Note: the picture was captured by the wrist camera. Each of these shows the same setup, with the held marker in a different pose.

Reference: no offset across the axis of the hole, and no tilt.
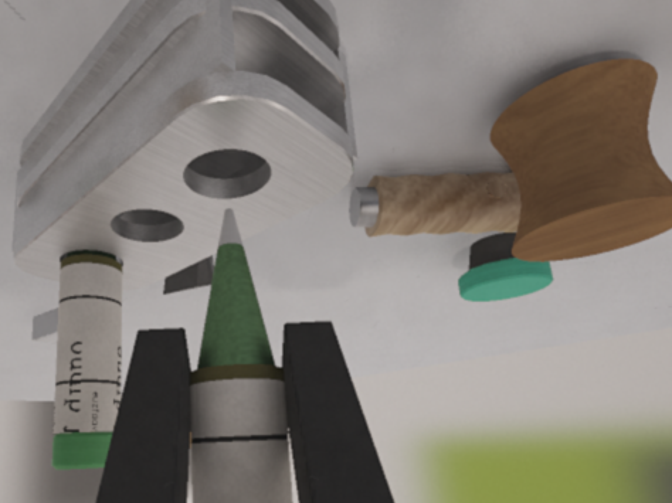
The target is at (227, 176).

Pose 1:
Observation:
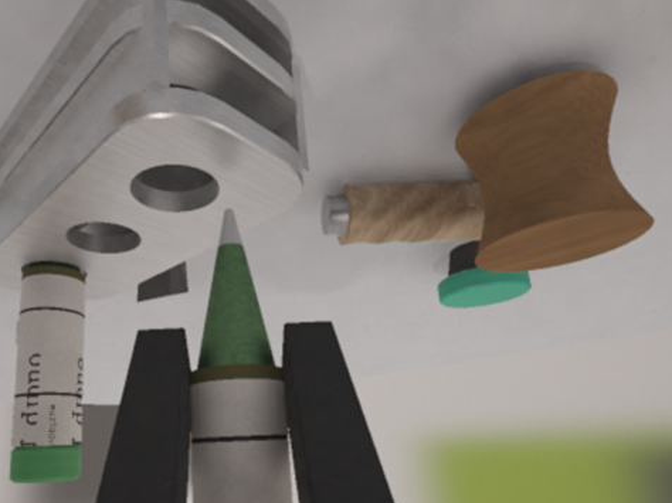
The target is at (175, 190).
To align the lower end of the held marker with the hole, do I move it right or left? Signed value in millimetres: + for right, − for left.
-10.9

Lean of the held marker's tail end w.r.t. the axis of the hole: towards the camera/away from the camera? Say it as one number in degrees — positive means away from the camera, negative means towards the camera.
0

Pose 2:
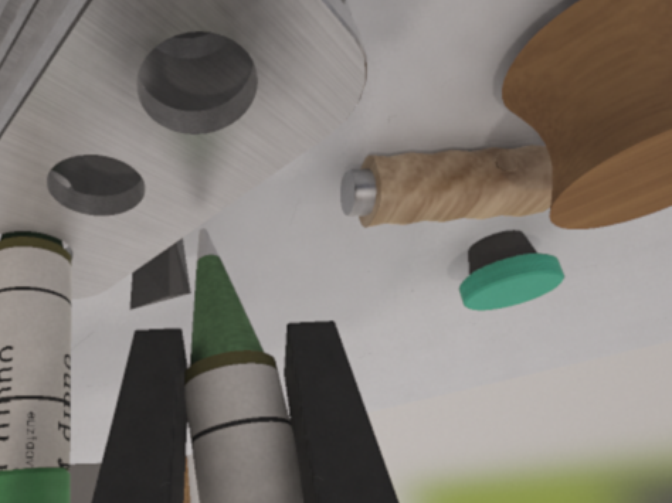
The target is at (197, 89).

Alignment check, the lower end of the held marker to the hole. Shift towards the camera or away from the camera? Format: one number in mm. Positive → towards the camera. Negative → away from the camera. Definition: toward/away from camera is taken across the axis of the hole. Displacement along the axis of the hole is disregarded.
33.5

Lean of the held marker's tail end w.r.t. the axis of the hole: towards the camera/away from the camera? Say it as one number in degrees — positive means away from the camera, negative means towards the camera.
-7

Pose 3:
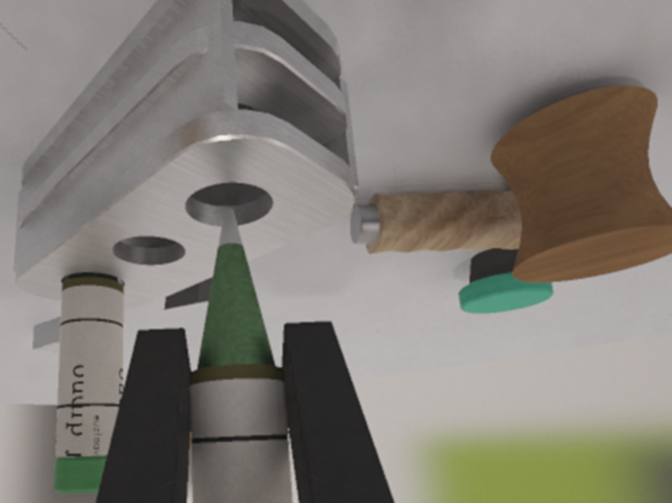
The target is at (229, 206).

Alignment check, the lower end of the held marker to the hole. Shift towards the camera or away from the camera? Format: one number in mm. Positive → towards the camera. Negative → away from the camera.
-1.7

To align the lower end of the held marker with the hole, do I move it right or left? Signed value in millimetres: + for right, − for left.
0.1

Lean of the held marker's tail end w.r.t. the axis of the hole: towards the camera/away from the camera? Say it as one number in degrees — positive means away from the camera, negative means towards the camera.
0

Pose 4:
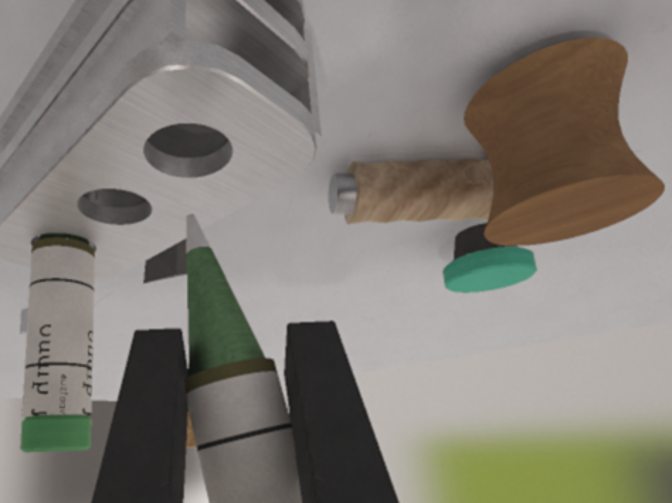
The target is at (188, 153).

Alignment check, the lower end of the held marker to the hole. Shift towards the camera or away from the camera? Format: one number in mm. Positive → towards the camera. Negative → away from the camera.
2.4

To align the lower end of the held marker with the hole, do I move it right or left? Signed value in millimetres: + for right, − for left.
-0.1

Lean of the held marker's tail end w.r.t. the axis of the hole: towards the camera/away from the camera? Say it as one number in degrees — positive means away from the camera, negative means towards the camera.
-2

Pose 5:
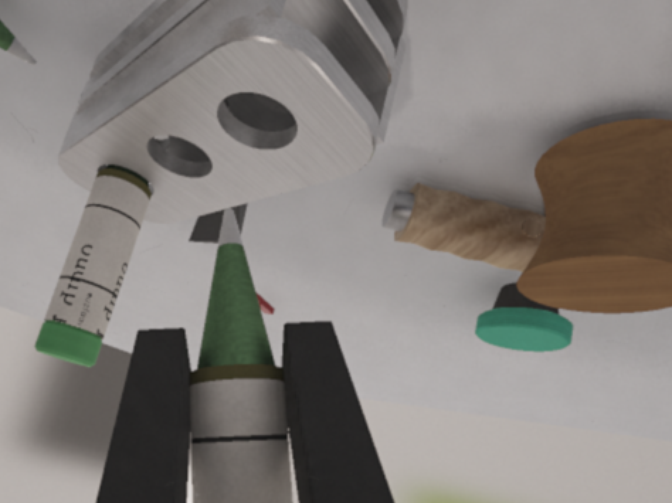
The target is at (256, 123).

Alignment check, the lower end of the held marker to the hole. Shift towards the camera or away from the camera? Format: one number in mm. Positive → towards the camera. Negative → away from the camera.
-3.5

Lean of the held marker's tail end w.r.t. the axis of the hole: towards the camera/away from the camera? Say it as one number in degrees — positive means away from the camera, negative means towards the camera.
-4

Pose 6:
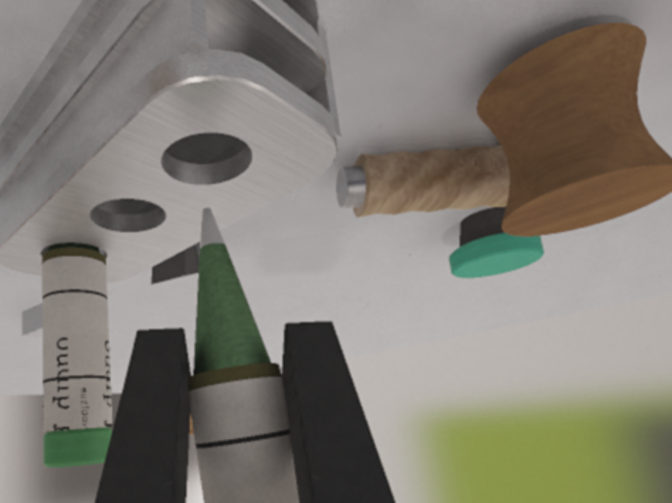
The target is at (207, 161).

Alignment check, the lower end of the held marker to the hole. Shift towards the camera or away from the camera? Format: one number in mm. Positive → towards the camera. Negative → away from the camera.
2.3

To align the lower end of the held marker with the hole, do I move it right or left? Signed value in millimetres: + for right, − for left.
0.9

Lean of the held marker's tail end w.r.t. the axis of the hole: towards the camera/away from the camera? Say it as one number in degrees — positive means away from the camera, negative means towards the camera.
0
